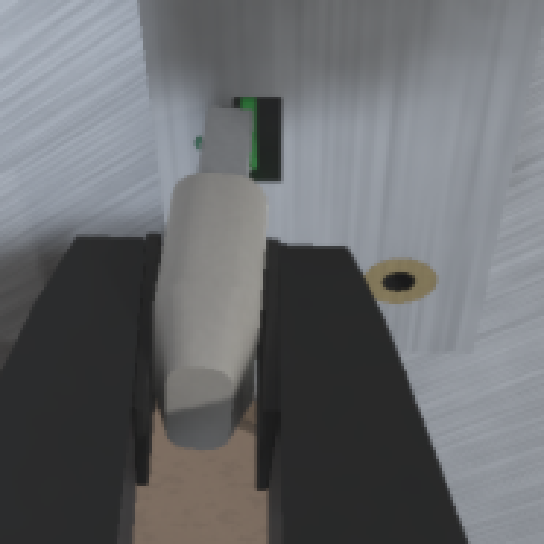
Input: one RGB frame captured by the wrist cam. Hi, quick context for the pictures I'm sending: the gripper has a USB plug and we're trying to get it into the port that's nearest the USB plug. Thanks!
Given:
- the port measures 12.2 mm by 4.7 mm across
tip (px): [227, 156]
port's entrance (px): [258, 141]
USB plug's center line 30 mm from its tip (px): [200, 391]
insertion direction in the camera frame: [0.03, -0.80, 0.60]
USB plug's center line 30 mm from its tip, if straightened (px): [217, 425]
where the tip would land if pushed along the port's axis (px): [227, 147]
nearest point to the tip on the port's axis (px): [258, 150]
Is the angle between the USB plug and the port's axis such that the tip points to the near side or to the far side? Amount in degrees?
far side, 9 deg
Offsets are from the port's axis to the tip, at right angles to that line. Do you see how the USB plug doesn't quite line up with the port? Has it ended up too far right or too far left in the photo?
It's ended up too far left.
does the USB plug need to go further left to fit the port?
no
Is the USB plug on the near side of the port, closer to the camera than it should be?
No
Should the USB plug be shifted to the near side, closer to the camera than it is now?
Yes
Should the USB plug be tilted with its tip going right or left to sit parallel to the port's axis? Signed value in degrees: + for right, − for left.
-3
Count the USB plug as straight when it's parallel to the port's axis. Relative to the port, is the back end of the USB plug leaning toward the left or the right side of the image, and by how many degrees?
Toward the left side, 3 degrees
